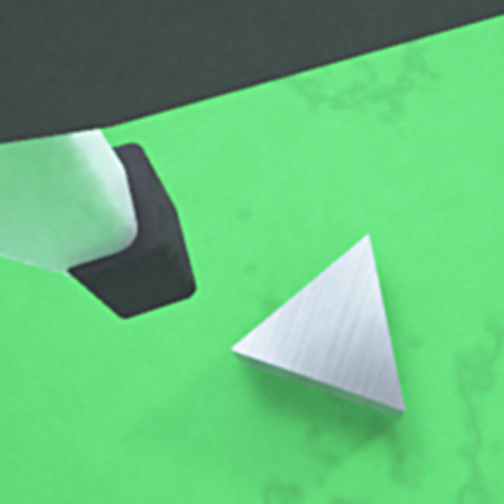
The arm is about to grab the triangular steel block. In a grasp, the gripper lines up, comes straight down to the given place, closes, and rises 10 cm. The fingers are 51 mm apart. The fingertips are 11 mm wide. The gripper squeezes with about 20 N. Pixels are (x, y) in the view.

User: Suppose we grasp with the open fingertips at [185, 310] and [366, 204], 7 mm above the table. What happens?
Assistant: The fingers miss it, and close on air.
